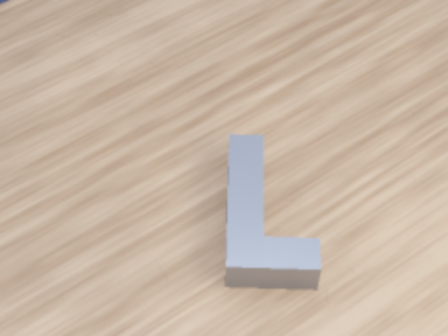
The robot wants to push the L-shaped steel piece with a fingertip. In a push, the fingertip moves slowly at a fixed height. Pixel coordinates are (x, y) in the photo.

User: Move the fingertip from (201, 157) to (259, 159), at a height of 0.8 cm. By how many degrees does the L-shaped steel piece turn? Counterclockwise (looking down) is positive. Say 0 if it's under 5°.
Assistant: -28
